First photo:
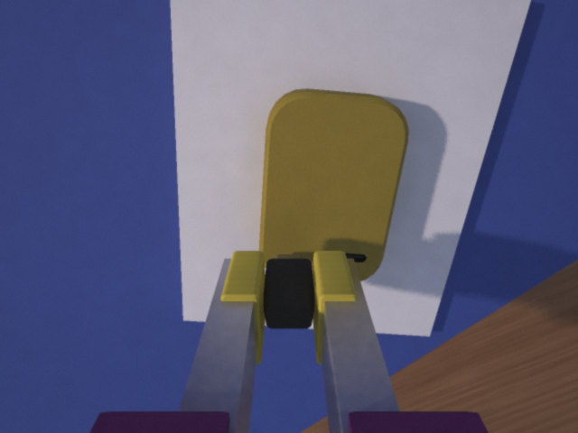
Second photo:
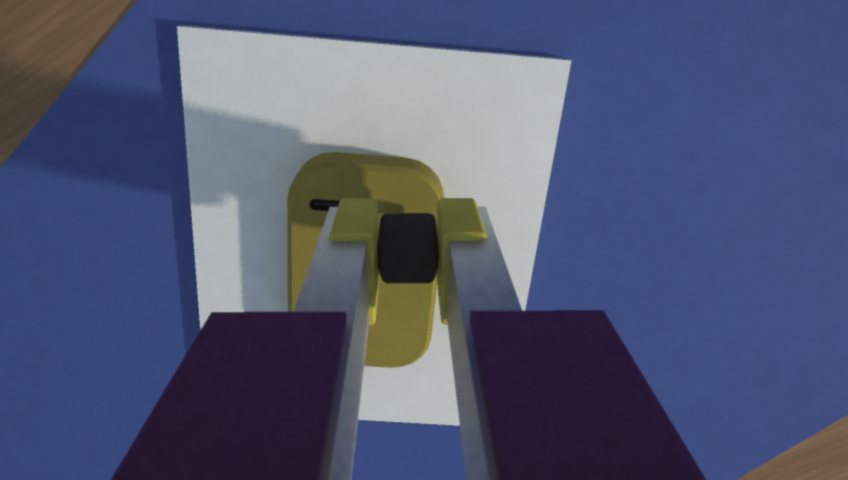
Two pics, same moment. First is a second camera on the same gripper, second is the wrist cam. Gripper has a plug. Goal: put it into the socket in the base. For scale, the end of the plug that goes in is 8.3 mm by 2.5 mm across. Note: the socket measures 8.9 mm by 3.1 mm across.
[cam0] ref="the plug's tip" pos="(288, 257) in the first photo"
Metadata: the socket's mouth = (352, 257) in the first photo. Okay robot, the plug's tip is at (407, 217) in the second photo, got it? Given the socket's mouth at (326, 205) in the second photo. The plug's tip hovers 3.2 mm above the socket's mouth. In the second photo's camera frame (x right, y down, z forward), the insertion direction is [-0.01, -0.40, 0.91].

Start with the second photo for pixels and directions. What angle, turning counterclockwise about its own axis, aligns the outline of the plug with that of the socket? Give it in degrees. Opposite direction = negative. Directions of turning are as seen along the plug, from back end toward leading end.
-5

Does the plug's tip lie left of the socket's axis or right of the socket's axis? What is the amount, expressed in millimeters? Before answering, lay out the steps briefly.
Leading end at (407, 217), socket at (326, 205)
Gap along the axis ≈ 3.2 mm
Pushed straight in, it lands at (407, 212)
Its miss has a component of 81.0 px right
Scale that way ≈ 3.94 px/mm
Offset = 81.0 / 3.94 = 20.6 mm
Final answer: 20.6 mm right
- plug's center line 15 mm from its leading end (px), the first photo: (288, 284)
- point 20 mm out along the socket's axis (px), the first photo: (363, 295)
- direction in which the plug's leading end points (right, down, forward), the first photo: [0.00, -0.41, 0.91]
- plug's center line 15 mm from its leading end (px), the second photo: (407, 241)
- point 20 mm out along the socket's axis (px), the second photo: (315, 236)
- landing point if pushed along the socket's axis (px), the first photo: (288, 252)

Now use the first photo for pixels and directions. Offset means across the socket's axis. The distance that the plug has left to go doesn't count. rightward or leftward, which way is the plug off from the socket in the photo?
leftward
